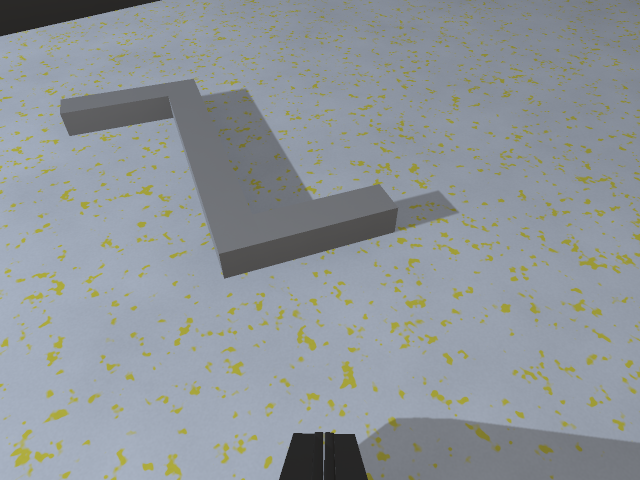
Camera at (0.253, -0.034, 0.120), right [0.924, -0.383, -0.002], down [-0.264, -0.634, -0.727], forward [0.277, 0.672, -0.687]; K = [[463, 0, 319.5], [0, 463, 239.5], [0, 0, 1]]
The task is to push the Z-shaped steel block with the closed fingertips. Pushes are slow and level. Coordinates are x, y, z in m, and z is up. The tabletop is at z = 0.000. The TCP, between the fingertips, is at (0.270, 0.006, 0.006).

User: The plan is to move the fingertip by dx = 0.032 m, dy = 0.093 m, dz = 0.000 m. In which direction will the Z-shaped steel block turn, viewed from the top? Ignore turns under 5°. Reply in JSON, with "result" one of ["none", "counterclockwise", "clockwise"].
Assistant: {"result": "counterclockwise"}
